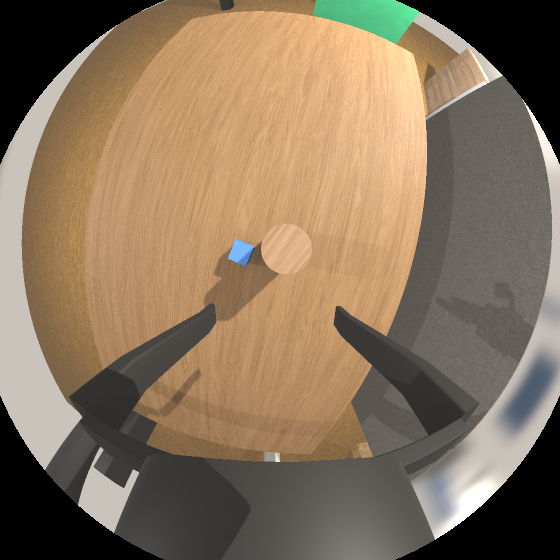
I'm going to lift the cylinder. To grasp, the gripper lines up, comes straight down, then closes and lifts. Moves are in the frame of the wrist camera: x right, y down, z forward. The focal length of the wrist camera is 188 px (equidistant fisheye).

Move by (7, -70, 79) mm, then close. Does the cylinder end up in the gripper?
Yes.

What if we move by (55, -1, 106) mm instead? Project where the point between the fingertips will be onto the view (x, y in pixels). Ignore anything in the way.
(318, 299)

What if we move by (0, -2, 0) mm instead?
(275, 313)

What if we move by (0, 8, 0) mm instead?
(275, 326)

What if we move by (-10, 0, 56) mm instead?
(266, 305)
